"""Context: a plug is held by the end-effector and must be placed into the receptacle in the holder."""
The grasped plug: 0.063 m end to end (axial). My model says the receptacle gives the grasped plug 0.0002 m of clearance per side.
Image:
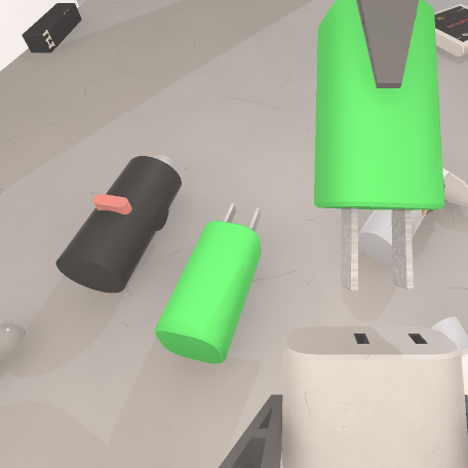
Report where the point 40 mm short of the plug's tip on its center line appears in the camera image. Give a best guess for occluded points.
[374, 109]
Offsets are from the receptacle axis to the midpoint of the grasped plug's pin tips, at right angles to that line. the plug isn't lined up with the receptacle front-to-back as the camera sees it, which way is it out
forward, toward the camera
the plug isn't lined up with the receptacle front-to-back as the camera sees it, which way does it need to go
back, away from the camera
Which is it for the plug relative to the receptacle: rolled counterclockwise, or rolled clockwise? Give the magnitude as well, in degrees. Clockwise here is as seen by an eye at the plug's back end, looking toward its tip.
Counterclockwise, 16°
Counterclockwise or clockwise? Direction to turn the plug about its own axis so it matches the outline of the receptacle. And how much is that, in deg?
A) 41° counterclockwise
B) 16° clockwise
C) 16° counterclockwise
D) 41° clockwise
B
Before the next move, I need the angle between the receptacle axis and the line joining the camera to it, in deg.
74°
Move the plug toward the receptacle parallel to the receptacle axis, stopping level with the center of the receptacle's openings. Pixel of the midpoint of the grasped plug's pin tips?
[378, 349]
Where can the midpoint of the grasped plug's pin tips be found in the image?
[376, 288]
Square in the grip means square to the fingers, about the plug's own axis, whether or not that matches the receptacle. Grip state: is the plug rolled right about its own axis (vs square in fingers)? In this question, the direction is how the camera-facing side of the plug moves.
Yes
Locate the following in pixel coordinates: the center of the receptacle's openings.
[389, 338]
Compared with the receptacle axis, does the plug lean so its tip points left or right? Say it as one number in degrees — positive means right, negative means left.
-1
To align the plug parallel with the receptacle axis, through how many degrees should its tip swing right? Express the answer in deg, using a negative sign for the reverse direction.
1
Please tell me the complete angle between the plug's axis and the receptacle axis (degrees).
1°
